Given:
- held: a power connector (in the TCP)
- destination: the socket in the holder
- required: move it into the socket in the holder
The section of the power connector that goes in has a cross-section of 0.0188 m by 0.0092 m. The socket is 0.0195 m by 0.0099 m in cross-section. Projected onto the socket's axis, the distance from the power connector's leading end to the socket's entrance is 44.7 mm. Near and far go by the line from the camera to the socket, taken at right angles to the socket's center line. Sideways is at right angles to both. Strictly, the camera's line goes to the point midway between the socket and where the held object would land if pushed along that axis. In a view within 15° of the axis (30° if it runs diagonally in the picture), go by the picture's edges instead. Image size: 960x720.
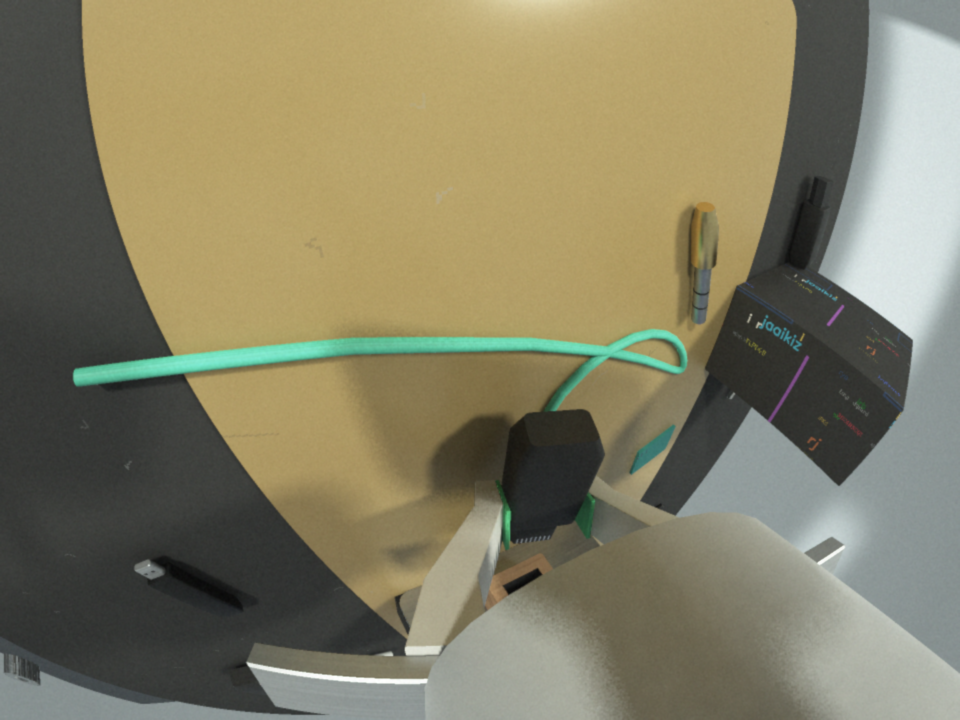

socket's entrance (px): [526, 584]
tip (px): [529, 531]
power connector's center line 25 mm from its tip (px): [541, 495]
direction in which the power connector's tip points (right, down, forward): [-0.04, 0.79, 0.61]
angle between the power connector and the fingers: 61°
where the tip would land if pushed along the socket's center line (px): [506, 576]

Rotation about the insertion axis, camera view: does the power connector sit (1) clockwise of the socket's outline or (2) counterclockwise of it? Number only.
1

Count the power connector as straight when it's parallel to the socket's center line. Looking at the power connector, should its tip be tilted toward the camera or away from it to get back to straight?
toward

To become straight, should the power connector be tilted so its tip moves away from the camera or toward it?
It should be tilted so its tip moves toward the camera.
